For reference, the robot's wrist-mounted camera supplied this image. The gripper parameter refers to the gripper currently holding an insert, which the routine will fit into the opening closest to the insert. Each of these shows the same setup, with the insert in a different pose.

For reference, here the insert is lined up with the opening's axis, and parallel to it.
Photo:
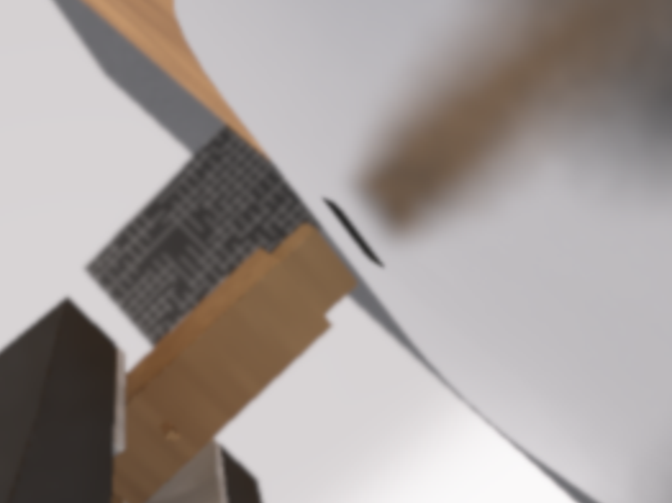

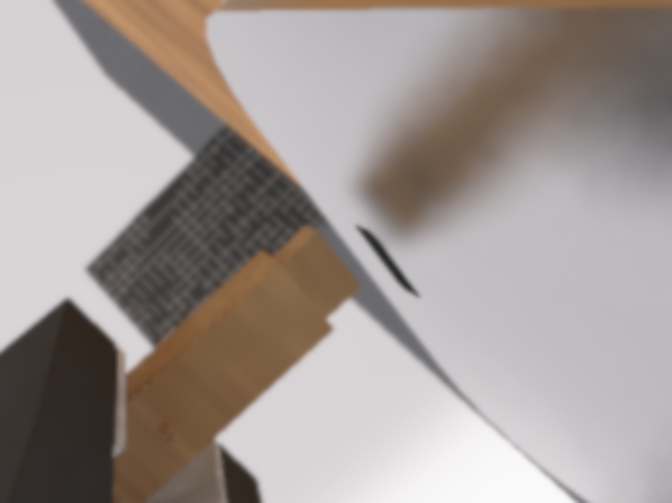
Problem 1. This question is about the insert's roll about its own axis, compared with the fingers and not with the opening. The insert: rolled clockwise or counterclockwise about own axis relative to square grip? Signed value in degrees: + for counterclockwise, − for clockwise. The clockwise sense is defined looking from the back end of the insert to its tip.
2
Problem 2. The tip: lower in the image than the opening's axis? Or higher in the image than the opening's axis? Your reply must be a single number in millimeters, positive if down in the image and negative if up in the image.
-4.9
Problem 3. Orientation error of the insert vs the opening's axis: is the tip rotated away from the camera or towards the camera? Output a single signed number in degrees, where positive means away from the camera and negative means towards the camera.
-1
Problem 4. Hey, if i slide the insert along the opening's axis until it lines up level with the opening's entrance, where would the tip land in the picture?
(356, 235)
